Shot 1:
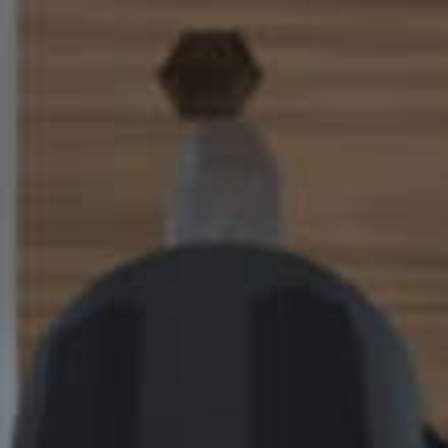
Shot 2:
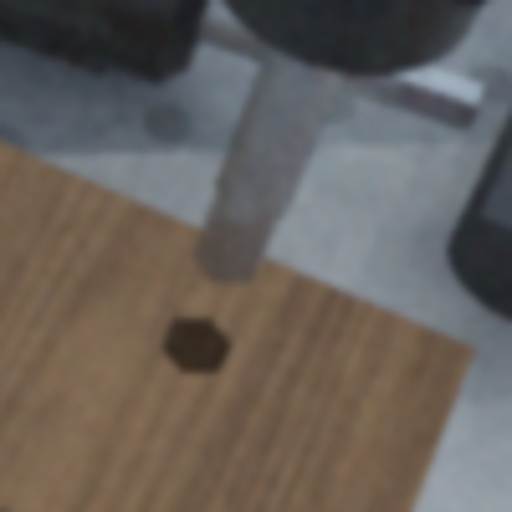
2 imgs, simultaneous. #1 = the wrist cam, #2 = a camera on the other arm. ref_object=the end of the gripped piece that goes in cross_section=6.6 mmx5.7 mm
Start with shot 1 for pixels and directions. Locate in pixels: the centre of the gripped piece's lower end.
x=225, y=164

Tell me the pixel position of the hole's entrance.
x=210, y=76

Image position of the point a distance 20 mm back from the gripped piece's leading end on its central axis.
x=223, y=291

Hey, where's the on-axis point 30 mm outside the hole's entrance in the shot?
x=239, y=257

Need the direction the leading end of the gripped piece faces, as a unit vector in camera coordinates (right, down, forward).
[0.00, -0.29, 0.96]

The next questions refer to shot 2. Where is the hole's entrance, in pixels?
x=196, y=345

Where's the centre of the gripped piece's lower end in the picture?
x=225, y=260

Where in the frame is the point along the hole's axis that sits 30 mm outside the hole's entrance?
x=256, y=171

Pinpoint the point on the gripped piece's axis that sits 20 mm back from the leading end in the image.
x=281, y=122

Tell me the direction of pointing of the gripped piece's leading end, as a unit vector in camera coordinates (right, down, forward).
[-0.12, 0.56, 0.82]

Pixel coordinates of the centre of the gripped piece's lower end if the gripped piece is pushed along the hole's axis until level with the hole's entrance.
x=196, y=345

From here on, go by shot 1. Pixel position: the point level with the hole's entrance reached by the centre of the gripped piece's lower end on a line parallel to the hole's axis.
x=210, y=75

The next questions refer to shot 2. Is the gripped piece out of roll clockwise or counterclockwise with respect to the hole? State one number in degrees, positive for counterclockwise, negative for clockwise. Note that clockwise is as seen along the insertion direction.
0

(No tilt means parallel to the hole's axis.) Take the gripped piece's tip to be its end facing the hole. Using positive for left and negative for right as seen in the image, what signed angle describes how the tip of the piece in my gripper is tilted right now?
2°

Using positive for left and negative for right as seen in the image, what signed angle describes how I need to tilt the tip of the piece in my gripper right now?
-2°

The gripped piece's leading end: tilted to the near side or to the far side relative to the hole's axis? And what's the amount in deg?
near side, 4 degrees

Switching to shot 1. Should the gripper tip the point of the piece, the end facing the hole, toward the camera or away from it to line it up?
Toward the camera
